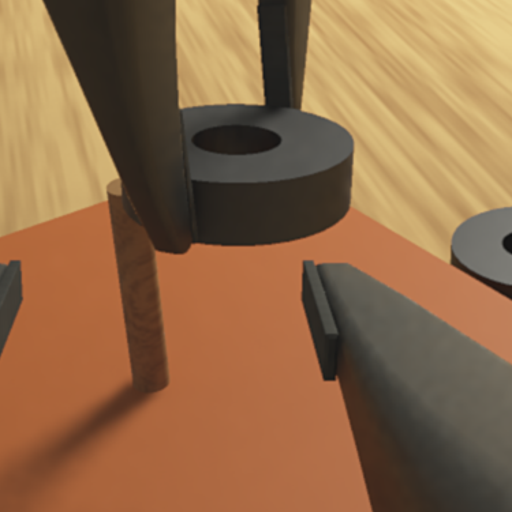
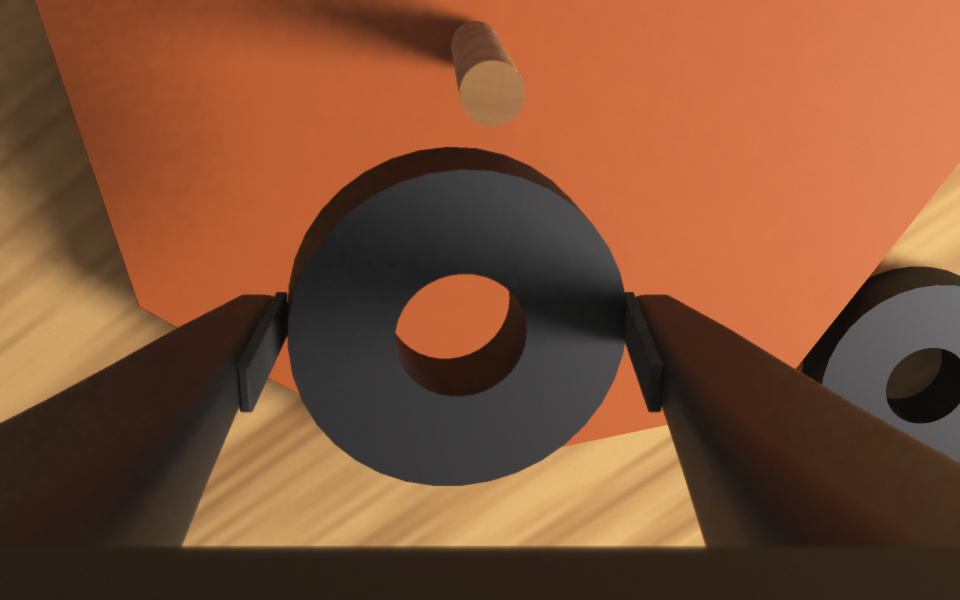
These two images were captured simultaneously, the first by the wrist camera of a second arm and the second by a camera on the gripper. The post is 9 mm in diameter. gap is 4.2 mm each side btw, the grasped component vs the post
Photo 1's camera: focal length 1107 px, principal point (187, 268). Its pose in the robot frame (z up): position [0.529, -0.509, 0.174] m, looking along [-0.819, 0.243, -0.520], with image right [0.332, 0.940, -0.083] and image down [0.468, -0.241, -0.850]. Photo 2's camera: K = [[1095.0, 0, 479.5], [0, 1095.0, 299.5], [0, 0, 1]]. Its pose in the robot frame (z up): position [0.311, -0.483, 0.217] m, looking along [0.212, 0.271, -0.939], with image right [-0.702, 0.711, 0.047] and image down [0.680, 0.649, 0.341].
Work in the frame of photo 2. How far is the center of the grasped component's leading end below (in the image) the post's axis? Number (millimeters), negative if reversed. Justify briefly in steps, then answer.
Leading end at (448, 302), post at (492, 93)
Gap along the axis ≈ 4.4 mm
Pushed straight on, it lands at (448, 291)
Its miss has a component of 197.4 px down in the image
Scale that way ≈ 6.91 px/mm
Offset = 197.4 / 6.91 = 28.6 mm
So: 28.6
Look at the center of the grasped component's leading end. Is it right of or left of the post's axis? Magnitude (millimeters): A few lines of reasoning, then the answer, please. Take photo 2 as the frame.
Leading end at (448, 302), post at (492, 93)
Gap along the axis ≈ 4.4 mm
Pushed straight on, it lands at (448, 291)
Its miss has a component of 44.7 px left
Scale that way ≈ 7.1 px/mm
Offset = 44.7 / 7.1 = 6.3 mm
So: Left, 6.3 mm
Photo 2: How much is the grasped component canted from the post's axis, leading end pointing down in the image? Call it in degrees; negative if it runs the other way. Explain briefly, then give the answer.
Leading end at (448, 302)
10 mm back along its center line: (458, 329)
If it were straight, that would be at (450, 328)
The difference has a component of 1.8 px down in the image
At about 7.01 px/mm, that's 1.8 / 7.01 = 0.3 mm
Its back end leans asin(0.3 / 10) = 2° that way, so its leading end points up in the image
So: -2
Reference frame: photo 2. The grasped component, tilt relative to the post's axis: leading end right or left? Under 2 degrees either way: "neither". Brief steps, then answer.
Leading end at (448, 302)
10 mm back along its center line: (458, 329)
If it were straight, that would be at (450, 328)
The difference has a component of 8.6 px right
At about 7.53 px/mm, that's 8.6 / 7.53 = 1.1 mm
Its back end leans asin(1.1 / 10) = 6° that way, so its leading end points left
So: Left
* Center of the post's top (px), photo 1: (126, 185)
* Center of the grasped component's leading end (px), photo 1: (235, 199)
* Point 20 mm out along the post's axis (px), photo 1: (115, 99)
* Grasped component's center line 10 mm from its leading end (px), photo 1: (236, 151)
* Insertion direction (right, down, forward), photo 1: [0.08, 0.85, 0.52]
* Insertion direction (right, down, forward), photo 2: [-0.05, -0.34, 0.94]
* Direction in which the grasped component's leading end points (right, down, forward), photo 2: [-0.16, -0.36, 0.92]
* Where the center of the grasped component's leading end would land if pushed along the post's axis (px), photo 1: (237, 218)
